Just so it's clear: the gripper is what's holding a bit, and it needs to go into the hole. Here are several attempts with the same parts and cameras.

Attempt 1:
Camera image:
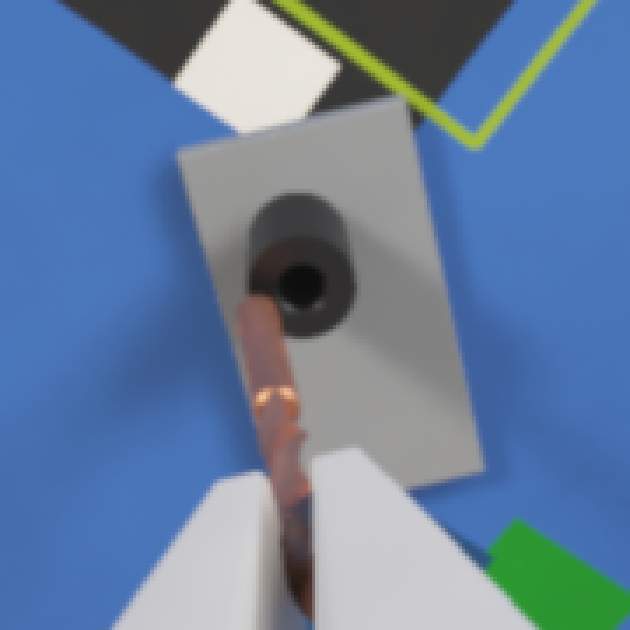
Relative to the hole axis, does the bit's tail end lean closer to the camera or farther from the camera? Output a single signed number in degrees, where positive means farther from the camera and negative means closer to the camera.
-1

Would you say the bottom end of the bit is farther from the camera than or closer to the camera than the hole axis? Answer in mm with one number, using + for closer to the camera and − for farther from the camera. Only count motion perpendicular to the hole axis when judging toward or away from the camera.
-1.4

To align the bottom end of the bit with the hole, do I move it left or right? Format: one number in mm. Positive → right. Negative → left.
5.8

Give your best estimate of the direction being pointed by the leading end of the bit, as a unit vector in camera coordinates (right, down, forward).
[-0.13, -0.42, 0.90]

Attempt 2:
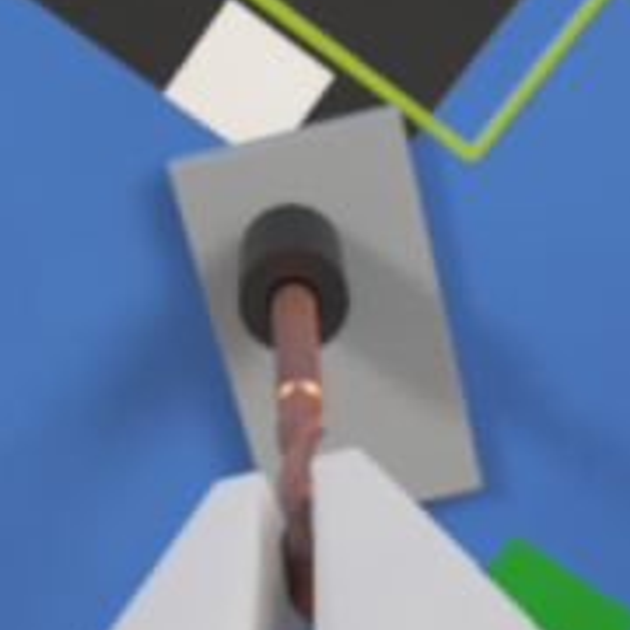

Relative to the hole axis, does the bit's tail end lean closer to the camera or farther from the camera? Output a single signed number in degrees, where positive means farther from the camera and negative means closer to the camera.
0

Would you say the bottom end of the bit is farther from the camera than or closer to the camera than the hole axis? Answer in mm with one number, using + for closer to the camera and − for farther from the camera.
0.0

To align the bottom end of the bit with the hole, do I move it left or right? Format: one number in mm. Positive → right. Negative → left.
0.0

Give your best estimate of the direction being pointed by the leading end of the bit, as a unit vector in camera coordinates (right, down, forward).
[-0.05, -0.44, 0.90]

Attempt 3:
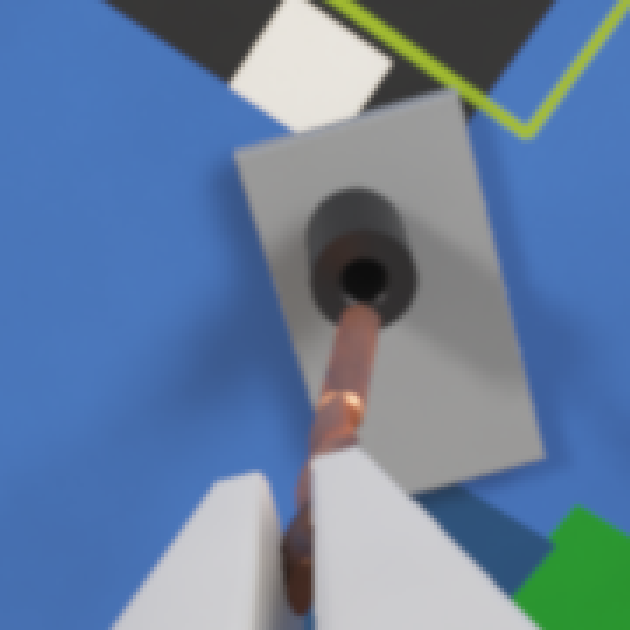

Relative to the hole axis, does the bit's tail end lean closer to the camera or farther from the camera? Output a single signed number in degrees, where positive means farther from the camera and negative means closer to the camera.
-4

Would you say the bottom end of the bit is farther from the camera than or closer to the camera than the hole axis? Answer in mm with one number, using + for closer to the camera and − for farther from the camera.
-2.6

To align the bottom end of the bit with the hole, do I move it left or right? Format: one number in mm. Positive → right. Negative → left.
1.5

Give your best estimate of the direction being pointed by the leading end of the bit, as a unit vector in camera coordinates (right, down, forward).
[0.08, -0.39, 0.92]
